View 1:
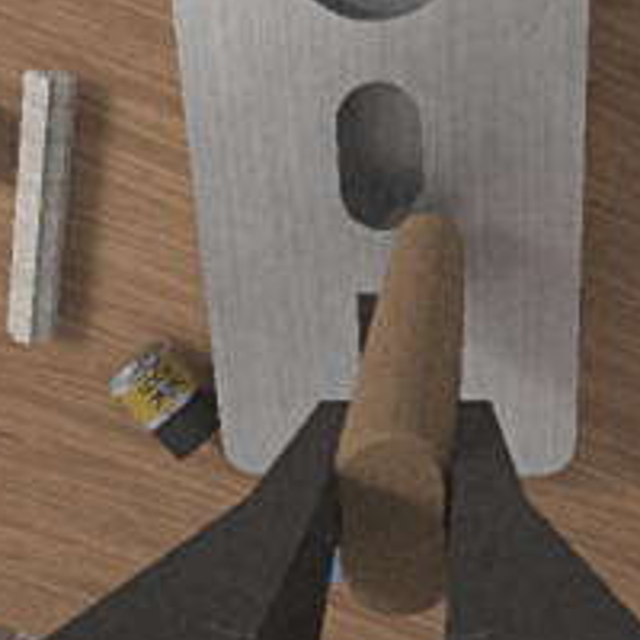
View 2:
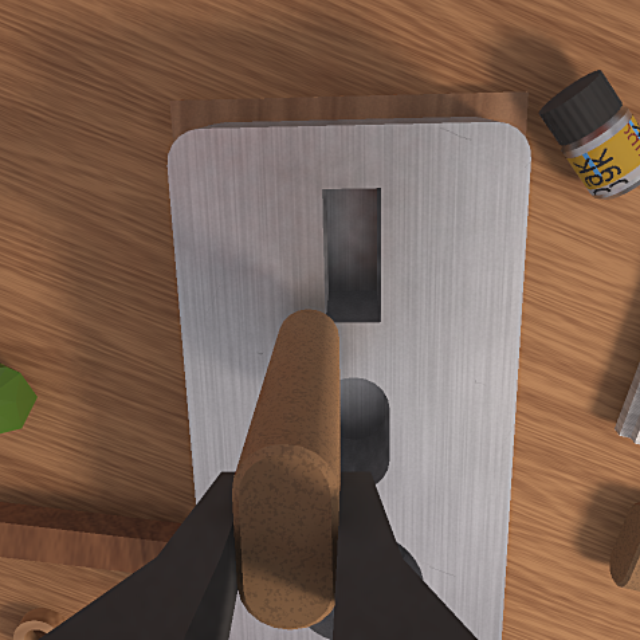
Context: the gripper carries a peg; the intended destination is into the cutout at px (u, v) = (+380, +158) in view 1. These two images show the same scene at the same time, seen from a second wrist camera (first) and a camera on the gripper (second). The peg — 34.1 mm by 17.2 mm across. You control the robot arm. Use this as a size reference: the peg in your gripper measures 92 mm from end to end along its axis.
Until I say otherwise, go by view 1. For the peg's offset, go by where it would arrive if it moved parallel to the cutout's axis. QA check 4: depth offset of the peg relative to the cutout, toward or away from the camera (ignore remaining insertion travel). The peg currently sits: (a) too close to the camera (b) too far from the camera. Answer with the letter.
b
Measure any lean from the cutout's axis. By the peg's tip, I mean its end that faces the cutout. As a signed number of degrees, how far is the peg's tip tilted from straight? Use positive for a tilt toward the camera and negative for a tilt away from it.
+3°
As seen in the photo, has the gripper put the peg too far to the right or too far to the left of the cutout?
It has put it too far to the right.
